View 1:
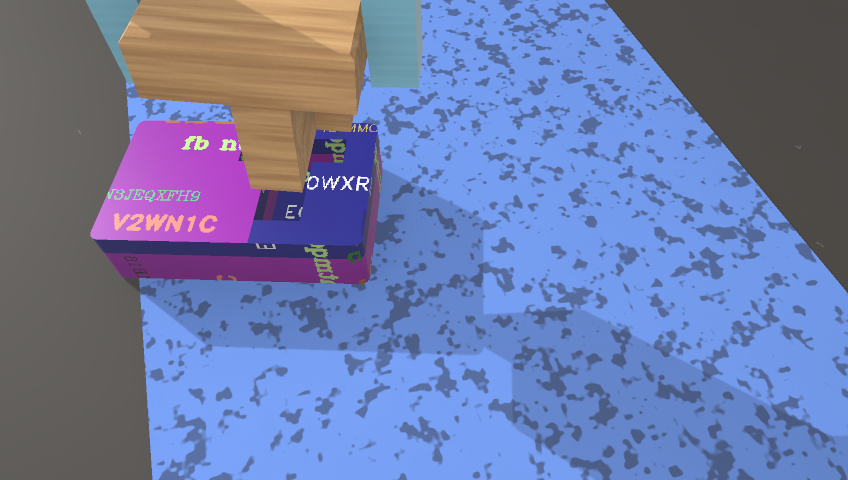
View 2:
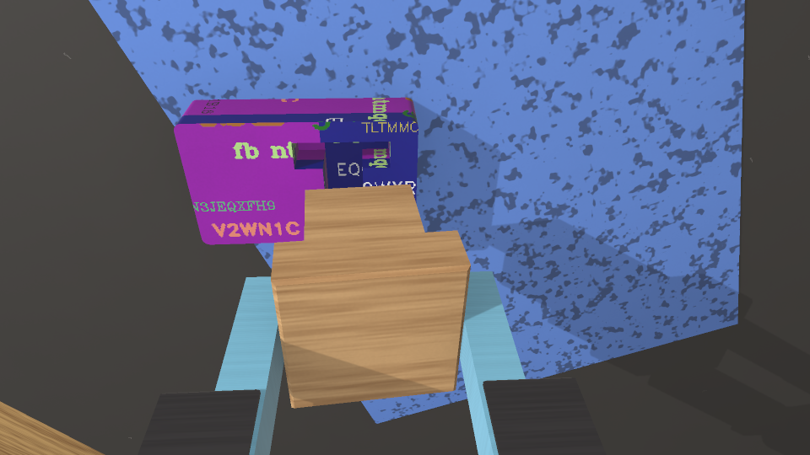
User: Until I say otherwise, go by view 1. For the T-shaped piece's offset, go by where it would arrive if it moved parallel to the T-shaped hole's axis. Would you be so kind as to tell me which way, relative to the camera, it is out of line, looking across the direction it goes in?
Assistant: Toward the camera
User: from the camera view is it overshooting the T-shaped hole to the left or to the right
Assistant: to the right
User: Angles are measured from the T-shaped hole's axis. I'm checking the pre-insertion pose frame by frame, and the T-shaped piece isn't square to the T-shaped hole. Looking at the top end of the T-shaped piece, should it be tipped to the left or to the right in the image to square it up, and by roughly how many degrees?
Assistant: To the left, about 4°
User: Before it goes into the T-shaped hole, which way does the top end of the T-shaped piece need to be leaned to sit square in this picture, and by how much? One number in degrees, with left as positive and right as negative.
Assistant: 4°
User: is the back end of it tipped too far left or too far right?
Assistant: right
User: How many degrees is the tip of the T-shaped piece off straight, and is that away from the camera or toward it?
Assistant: 2°, away from the camera
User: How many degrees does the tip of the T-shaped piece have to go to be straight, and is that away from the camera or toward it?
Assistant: 2°, toward the camera
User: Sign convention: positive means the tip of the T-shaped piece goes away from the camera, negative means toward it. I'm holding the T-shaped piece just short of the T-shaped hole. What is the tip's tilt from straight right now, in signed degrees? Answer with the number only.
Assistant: 2
